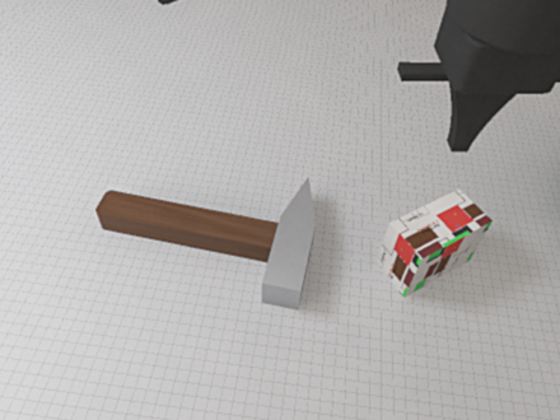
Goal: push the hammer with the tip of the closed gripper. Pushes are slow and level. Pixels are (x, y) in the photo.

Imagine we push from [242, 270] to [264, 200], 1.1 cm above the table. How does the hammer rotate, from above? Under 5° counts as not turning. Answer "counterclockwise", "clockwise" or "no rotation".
clockwise

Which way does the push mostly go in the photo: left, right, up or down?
up
